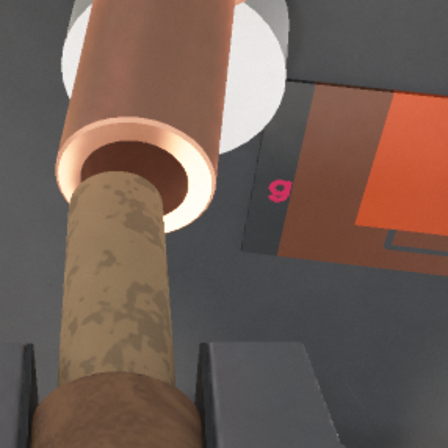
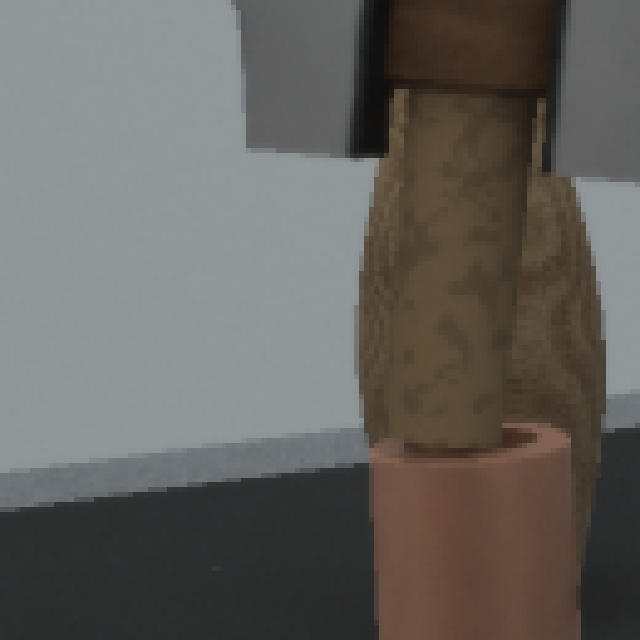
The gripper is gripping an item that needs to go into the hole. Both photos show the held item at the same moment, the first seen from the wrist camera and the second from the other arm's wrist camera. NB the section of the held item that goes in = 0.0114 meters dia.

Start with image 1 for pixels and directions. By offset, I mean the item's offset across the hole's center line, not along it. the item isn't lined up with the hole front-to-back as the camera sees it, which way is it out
back, away from the camera

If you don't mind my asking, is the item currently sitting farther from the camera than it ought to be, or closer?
farther

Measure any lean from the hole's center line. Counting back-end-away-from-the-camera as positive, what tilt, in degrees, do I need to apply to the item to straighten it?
5 degrees

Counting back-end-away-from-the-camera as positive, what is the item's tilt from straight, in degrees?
-5 degrees

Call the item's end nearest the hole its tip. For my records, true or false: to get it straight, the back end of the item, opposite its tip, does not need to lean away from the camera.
False

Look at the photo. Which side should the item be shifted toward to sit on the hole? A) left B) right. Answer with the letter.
B

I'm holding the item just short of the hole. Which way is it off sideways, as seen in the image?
Left.

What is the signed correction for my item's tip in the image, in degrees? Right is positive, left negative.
7°
